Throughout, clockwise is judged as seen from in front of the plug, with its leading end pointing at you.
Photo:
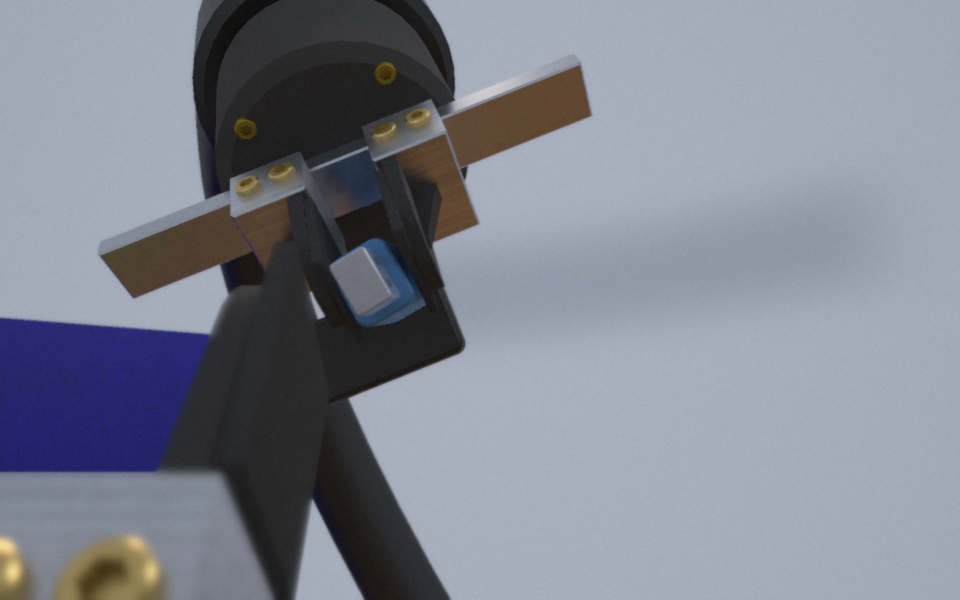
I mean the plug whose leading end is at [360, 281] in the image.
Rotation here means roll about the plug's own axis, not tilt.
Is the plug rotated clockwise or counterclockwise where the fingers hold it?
Counterclockwise
